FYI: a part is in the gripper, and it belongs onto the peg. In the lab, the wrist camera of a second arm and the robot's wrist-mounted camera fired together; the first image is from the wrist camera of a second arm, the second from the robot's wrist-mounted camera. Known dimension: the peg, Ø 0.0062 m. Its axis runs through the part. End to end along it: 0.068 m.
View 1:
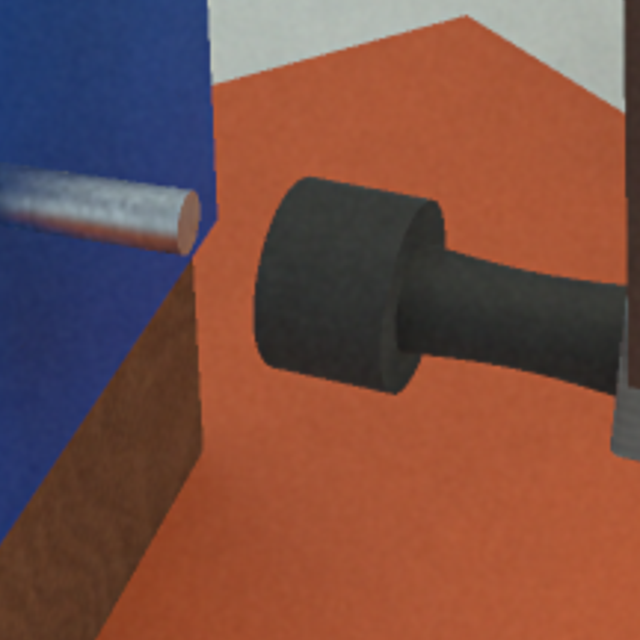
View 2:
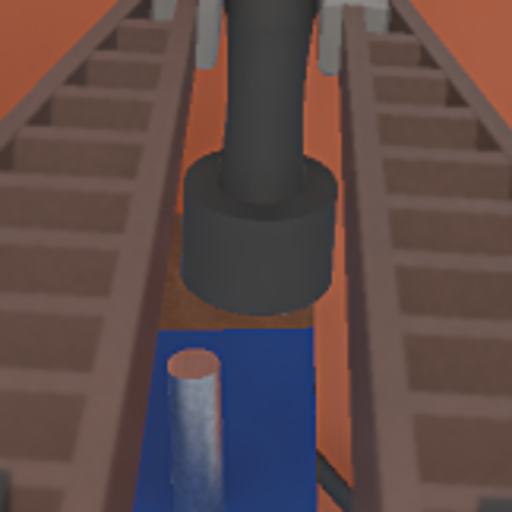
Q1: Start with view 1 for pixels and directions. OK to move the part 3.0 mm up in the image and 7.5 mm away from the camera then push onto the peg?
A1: No. Tilt the part's rear end 2.5° up in the image and 4.0° away from the camera, pivoting on its leading end. Then make that move, and guide it straight on.
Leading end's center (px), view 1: (290, 272)
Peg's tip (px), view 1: (188, 223)
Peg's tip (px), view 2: (193, 364)
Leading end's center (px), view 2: (256, 274)
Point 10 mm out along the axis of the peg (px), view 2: (189, 287)
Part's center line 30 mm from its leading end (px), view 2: (269, 31)
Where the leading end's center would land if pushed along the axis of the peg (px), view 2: (259, 370)
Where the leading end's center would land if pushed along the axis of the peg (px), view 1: (158, 251)
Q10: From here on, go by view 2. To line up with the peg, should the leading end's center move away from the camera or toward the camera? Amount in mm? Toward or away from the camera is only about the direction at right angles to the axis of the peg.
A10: Away, 2.1 mm
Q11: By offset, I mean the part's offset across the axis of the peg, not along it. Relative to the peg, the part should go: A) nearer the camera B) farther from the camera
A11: B
